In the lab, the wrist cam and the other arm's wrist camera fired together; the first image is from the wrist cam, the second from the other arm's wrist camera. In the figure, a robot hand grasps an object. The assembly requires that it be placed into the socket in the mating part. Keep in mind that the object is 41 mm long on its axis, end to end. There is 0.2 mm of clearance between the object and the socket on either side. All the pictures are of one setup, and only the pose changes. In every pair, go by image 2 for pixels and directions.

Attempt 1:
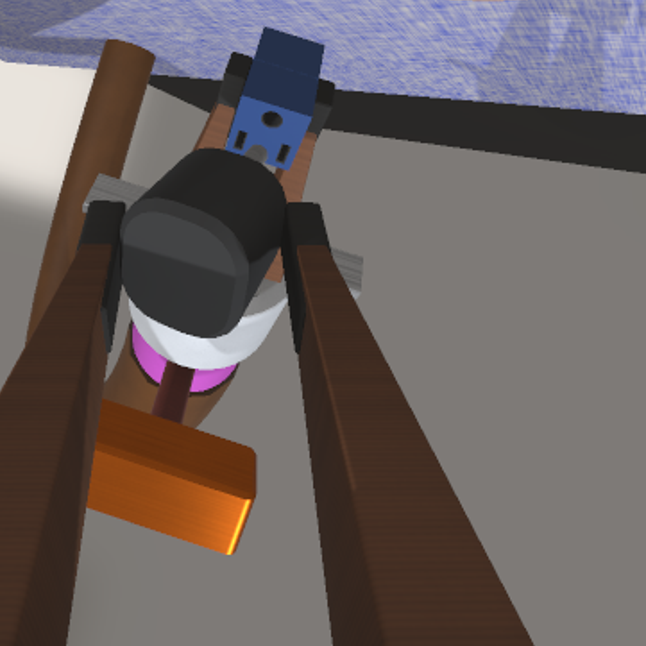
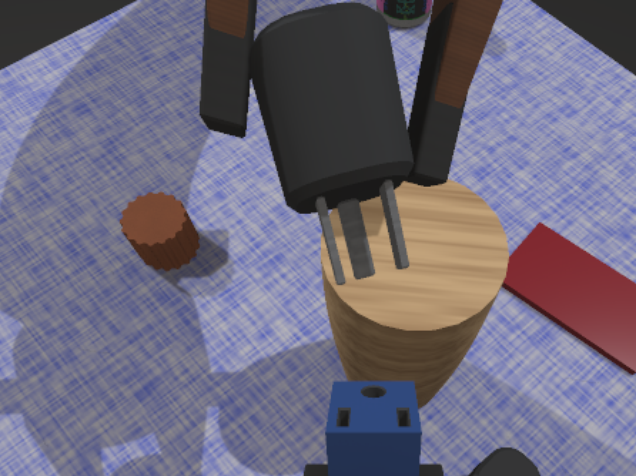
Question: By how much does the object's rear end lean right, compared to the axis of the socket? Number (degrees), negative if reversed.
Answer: -14
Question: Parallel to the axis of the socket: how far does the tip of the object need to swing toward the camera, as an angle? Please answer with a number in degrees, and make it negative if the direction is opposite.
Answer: -15
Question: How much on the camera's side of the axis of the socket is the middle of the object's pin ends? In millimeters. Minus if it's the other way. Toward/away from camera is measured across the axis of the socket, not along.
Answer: -9.9
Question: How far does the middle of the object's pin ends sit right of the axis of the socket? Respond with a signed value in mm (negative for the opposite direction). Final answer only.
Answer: -0.9

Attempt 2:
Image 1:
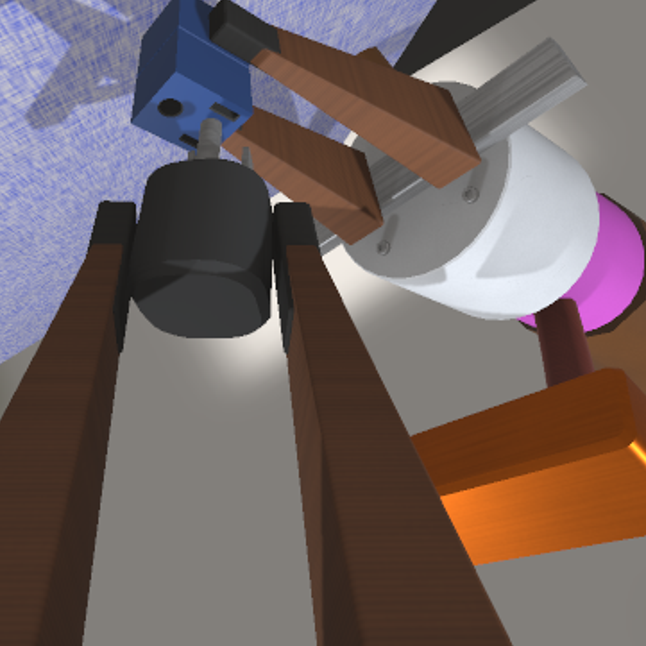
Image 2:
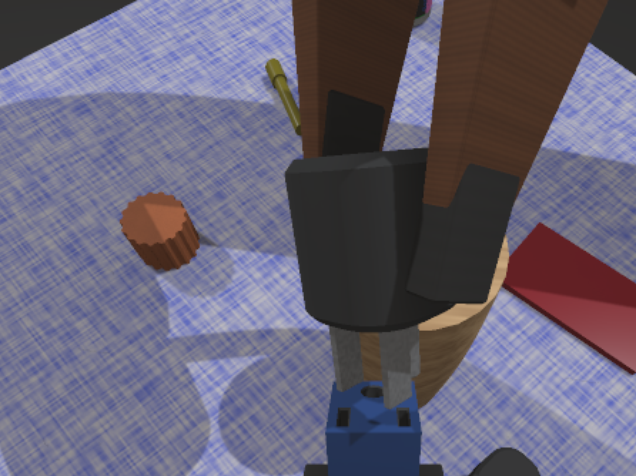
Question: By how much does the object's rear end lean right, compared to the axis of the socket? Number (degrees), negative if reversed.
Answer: -5
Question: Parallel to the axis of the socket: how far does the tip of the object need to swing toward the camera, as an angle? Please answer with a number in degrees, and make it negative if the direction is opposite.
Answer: -3
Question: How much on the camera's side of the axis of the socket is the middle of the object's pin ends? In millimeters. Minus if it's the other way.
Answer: 4.8
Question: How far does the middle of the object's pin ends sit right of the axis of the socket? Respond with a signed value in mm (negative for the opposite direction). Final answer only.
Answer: 3.6

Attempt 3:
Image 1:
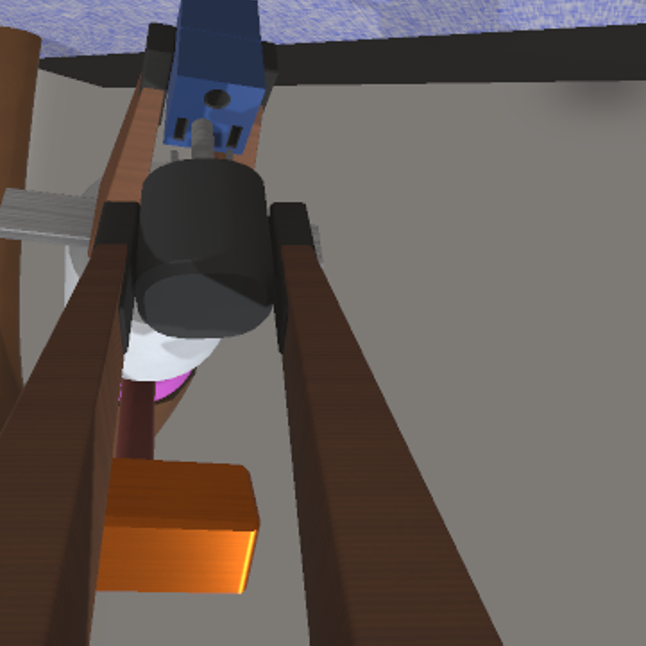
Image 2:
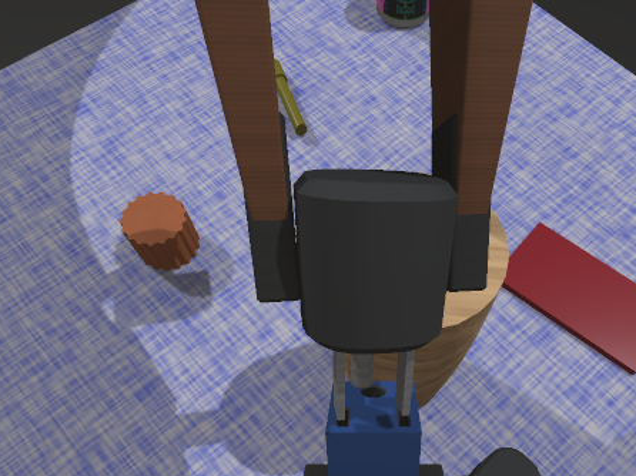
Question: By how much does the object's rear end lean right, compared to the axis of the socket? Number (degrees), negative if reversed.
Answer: 2
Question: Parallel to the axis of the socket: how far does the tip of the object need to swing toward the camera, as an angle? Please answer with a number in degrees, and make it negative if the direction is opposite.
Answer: 0
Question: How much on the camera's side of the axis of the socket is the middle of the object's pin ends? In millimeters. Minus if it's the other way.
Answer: 4.2
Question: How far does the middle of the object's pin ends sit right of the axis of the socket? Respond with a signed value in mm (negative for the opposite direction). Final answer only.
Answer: -1.5

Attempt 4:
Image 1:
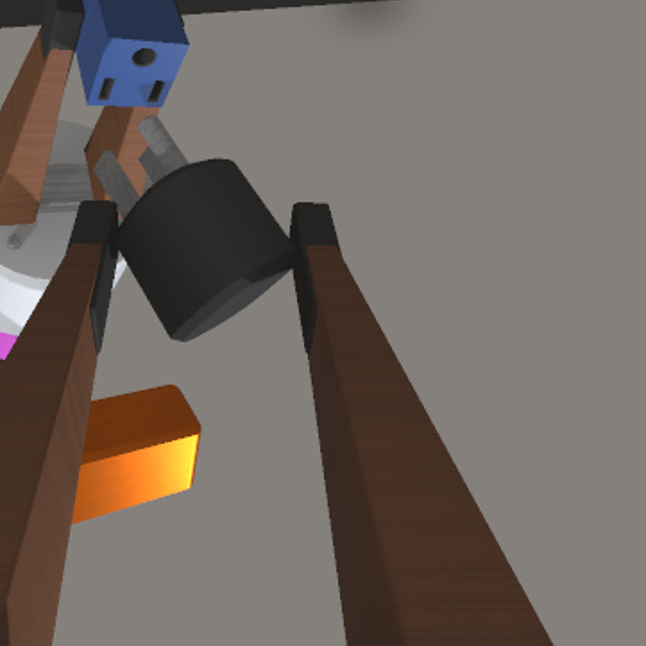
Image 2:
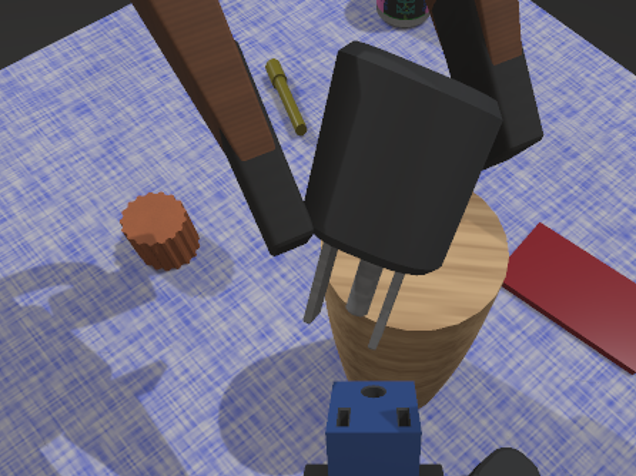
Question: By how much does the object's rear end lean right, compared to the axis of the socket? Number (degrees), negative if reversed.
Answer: 19
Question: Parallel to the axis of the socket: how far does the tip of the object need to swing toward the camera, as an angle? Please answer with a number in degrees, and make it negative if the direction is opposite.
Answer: 3
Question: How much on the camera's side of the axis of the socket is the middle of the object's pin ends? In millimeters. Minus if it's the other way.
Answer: 0.1
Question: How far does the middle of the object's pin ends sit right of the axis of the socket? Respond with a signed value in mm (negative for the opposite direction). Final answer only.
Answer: -4.8
